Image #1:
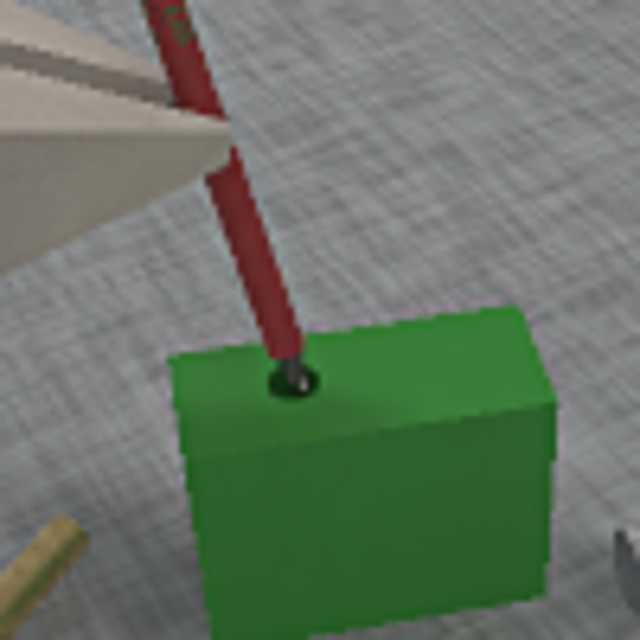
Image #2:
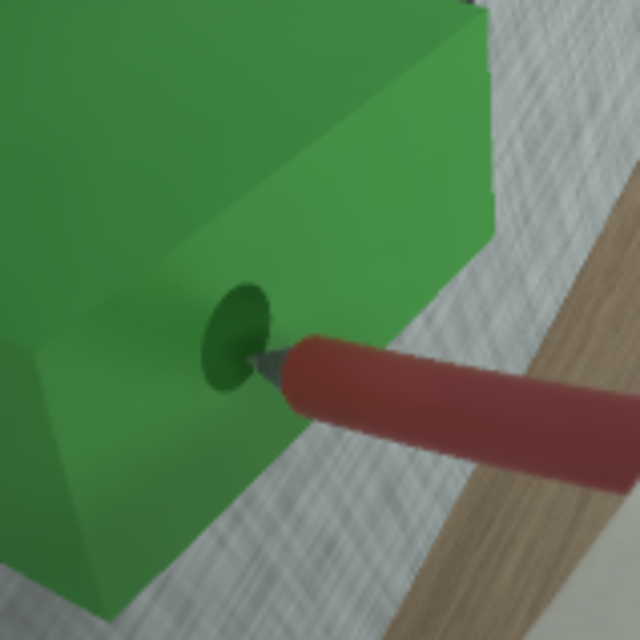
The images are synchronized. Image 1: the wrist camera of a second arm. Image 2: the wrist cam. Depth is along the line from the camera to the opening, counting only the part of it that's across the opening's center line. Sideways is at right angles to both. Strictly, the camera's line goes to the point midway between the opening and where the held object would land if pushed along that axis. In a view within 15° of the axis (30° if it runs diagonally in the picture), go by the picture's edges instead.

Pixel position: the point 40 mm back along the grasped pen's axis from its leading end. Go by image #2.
[591, 437]
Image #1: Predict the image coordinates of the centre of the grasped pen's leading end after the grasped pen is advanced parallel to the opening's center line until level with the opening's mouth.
[301, 391]
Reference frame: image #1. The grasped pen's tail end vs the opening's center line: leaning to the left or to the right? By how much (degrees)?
Left, 13°
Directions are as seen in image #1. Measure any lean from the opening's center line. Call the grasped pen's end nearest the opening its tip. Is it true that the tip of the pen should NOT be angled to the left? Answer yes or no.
no
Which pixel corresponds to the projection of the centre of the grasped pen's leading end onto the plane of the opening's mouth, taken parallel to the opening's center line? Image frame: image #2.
[248, 358]
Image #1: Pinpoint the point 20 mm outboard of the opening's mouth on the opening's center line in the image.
[286, 303]
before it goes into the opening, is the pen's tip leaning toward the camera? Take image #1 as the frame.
yes
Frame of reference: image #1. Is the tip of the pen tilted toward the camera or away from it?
toward
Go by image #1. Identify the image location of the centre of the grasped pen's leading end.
[301, 390]
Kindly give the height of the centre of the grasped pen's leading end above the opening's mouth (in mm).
0.3 mm
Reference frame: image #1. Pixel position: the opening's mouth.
[293, 382]
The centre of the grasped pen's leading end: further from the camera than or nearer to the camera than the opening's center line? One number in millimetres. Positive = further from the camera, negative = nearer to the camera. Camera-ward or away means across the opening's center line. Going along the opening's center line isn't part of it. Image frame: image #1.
-3.0
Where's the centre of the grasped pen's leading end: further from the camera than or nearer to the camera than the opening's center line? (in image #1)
Nearer
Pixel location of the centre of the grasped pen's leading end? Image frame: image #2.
[251, 359]
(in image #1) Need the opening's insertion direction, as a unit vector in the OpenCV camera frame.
[0.03, 0.73, 0.69]
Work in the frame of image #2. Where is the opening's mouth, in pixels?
[237, 338]
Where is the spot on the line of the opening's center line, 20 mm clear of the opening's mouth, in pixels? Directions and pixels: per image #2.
[433, 411]
